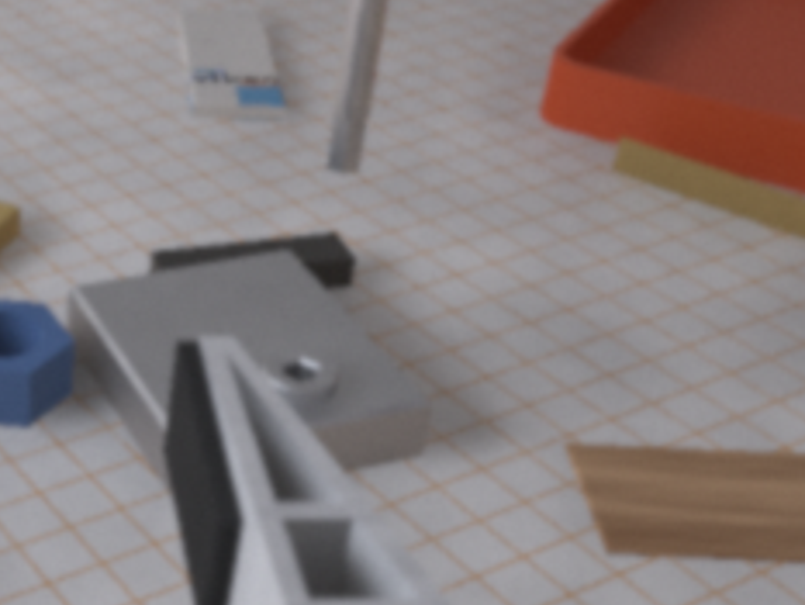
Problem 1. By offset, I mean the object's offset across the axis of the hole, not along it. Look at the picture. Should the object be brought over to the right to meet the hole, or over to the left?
left
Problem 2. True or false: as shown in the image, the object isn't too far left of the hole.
True
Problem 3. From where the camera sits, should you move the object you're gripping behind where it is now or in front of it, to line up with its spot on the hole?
In front
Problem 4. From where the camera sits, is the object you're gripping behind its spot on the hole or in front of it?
Behind
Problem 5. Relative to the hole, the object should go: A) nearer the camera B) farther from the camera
A
